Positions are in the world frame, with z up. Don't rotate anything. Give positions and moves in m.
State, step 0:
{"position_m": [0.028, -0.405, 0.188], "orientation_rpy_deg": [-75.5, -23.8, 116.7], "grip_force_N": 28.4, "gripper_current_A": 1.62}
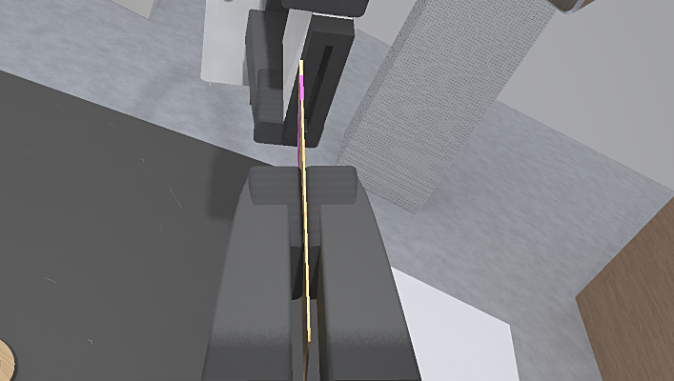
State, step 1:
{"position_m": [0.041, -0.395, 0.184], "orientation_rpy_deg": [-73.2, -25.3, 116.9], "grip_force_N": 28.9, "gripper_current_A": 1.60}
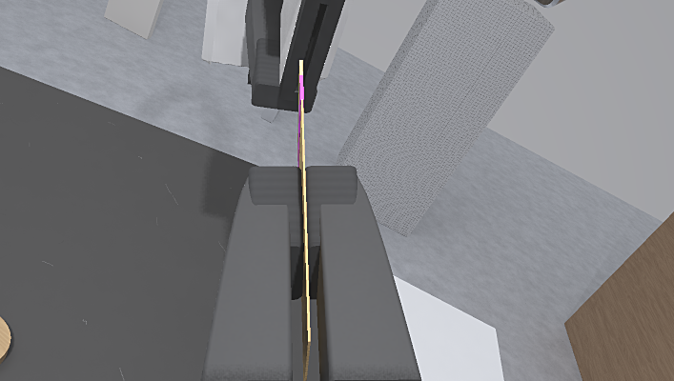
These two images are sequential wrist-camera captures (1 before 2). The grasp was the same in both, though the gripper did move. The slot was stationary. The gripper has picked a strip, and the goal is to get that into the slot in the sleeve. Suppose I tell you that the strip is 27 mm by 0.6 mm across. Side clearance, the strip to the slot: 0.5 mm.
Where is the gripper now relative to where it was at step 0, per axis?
[0.013, 0.010, -0.004]

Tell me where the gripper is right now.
[0.041, -0.395, 0.184]
